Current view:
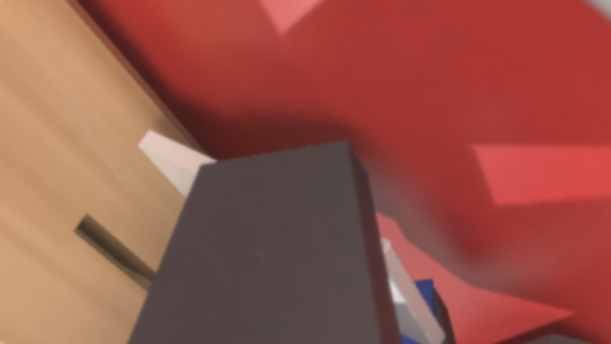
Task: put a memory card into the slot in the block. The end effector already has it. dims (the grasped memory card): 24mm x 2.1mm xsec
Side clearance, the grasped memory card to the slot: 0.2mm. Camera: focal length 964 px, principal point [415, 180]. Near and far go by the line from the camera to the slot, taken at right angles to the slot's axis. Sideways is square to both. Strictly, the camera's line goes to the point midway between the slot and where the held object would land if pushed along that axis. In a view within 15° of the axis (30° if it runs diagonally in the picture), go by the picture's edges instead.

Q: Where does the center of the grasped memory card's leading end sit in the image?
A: [191, 191]
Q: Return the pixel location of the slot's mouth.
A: [137, 270]
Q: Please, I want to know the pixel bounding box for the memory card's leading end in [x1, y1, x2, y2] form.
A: [136, 129, 236, 244]
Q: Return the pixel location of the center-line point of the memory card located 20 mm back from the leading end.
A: [324, 257]
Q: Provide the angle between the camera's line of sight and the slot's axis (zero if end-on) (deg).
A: 50
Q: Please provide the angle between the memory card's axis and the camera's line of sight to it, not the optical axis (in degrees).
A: 52
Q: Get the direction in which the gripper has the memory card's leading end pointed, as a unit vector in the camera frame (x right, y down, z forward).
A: [-0.83, -0.35, 0.44]
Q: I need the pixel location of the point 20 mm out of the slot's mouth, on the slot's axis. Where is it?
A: [265, 339]
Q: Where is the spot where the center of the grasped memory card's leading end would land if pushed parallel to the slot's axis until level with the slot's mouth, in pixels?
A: [177, 185]
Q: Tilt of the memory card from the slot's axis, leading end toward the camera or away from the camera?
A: Toward
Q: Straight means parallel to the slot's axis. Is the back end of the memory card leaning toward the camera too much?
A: No
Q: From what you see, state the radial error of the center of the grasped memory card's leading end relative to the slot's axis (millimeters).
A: 11
